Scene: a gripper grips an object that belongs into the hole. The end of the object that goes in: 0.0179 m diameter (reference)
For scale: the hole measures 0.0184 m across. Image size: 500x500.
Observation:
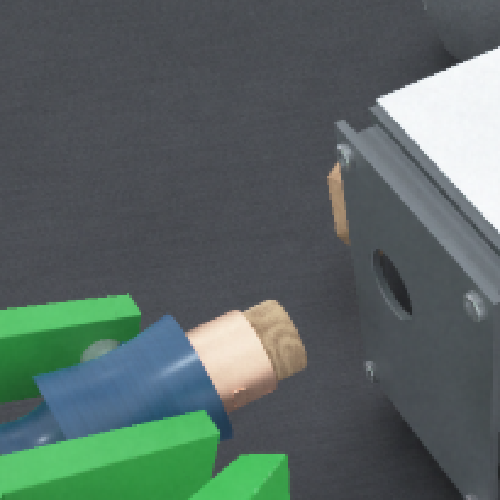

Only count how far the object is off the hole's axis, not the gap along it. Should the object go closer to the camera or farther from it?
Closer

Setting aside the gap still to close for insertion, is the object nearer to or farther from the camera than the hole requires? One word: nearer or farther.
farther

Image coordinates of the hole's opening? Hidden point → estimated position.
[390, 285]

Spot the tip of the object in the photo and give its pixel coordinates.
[289, 333]

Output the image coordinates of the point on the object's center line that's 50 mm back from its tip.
[86, 432]

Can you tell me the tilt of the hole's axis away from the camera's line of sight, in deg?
72°

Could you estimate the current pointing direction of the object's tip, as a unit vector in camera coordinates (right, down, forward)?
[0.83, -0.46, 0.32]

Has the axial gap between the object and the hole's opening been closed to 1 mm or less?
no

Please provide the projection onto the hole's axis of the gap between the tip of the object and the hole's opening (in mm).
26 mm

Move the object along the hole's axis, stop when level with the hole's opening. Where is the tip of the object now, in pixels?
[385, 286]

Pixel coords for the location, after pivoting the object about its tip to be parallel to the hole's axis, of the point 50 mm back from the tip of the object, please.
[86, 431]
